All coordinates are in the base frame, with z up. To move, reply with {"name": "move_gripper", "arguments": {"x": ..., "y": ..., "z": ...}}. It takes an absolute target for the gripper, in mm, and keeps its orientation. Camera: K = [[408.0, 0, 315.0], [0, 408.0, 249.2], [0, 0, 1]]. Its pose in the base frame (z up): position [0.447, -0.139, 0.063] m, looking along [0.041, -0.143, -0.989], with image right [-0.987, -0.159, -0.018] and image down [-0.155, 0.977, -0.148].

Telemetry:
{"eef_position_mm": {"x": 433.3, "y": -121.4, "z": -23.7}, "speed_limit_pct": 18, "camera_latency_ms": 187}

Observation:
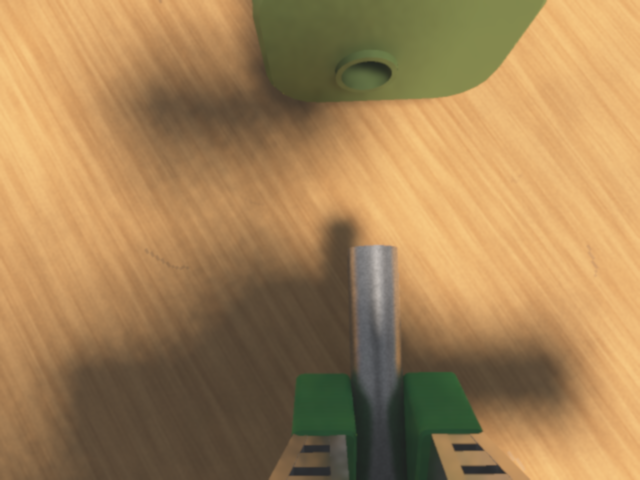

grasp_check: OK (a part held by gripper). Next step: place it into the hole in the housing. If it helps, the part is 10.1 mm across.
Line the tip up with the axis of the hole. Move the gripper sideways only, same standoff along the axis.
{"name": "move_gripper", "arguments": {"x": 432.6, "y": -121.5, "z": -24.3}}

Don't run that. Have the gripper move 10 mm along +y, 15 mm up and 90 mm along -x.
{"name": "move_gripper", "arguments": {"x": 343.3, "y": -111.4, "z": -8.7}}

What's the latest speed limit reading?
18%
